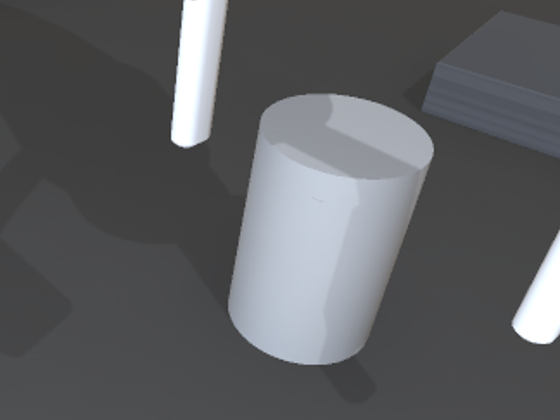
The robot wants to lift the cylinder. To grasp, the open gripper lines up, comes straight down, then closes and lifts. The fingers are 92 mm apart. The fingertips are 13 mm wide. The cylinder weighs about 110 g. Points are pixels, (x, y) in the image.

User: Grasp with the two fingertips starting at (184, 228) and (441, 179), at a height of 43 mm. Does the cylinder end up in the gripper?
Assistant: Yes.
